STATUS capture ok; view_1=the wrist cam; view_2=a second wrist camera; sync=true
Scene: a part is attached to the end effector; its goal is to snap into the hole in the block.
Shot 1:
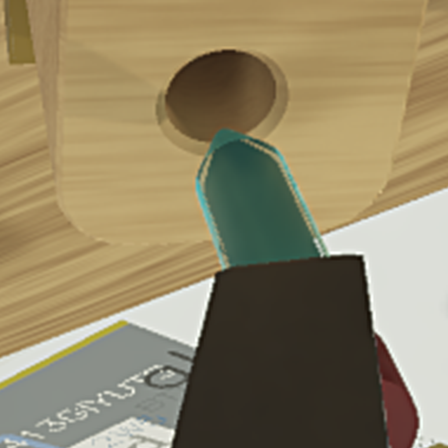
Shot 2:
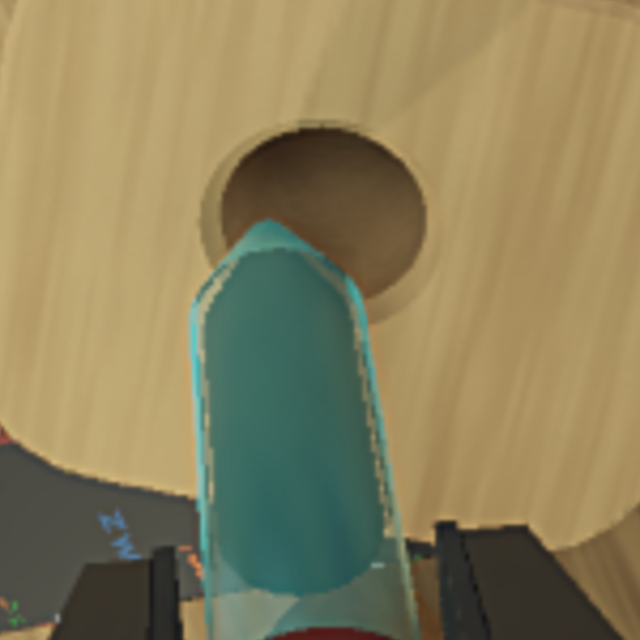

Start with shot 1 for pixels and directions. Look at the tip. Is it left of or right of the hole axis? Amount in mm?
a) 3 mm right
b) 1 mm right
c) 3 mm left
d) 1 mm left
d
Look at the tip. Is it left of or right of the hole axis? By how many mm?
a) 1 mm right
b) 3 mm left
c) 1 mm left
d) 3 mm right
c
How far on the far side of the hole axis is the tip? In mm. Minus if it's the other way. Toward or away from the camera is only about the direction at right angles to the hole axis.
3
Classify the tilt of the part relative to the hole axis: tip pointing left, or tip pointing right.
Left
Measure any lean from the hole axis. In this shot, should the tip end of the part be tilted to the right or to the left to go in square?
It should be tilted to the right.
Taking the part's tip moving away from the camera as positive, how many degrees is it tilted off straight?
7°
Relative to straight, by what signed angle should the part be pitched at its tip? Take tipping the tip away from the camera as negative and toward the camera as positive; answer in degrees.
+7°
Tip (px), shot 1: (224, 138)
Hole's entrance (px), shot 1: (223, 103)
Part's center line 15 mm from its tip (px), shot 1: (251, 202)
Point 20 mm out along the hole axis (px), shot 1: (257, 206)
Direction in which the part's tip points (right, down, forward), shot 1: [-0.25, -0.46, 0.85]
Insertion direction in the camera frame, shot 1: [-0.24, -0.58, 0.78]
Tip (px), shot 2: (267, 238)
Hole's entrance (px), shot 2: (322, 228)
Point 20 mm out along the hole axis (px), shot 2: (305, 396)
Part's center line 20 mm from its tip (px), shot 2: (287, 416)
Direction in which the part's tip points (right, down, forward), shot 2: [-0.03, -0.43, 0.90]
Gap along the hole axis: 3 mm
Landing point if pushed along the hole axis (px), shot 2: (270, 219)
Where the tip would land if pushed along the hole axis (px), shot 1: (220, 126)
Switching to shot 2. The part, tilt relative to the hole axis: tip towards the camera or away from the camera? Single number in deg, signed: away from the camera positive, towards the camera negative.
0
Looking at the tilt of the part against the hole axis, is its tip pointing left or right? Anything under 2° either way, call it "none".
Left
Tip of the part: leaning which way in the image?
Left
